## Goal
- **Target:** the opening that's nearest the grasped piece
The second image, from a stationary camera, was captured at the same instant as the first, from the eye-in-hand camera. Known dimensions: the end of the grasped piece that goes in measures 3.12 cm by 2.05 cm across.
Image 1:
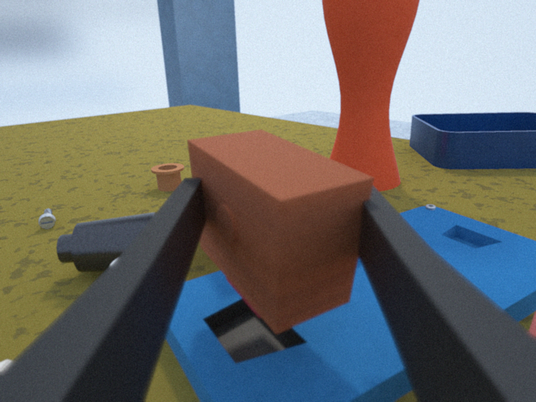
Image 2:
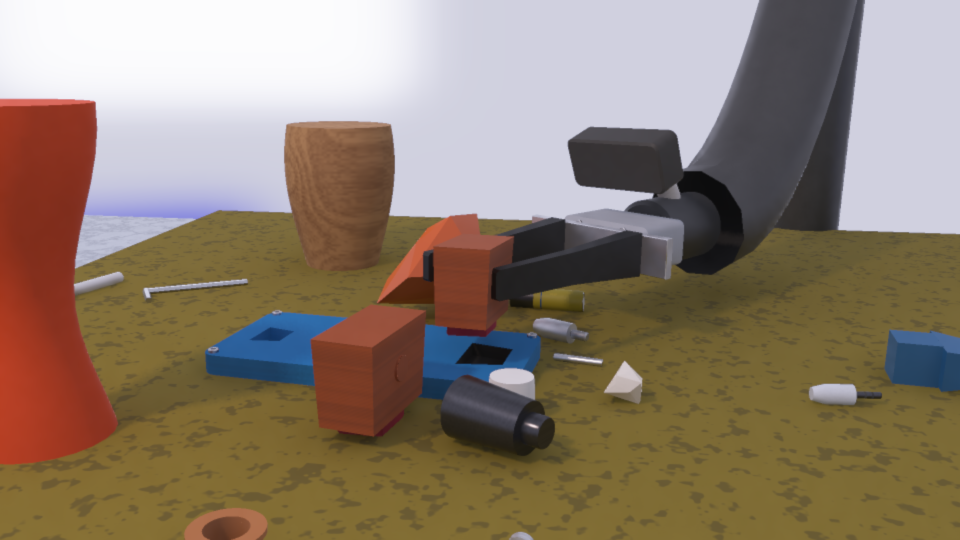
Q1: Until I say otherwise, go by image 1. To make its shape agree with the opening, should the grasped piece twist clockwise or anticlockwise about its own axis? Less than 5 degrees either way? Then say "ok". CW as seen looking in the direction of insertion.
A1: ok

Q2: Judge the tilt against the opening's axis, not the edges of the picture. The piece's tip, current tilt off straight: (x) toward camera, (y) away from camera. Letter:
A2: y

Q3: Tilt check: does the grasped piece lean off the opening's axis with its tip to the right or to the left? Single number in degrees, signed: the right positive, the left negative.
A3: -2.1

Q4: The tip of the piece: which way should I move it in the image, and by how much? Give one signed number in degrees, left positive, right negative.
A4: -2.1°

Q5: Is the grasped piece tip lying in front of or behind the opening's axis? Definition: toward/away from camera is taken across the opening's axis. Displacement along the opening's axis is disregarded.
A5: Behind

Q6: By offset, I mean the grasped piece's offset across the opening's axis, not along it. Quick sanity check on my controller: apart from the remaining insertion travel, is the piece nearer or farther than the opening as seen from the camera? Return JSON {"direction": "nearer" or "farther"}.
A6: {"direction": "farther"}
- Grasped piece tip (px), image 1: (267,289)
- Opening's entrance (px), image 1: (249,326)
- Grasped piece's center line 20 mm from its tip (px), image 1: (267,239)
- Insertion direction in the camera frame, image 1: [0.03, 0.94, 0.34]
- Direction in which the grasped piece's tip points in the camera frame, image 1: [-0.01, 0.92, 0.40]
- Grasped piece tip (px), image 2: (472,330)
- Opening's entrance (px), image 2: (485,354)
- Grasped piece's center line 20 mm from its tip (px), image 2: (474,294)
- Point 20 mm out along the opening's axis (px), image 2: (486,319)
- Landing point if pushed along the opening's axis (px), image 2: (472,353)
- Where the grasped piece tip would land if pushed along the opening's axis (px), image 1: (268,320)

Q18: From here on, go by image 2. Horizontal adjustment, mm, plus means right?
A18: 7.1 mm

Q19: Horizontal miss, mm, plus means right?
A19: -7.1 mm
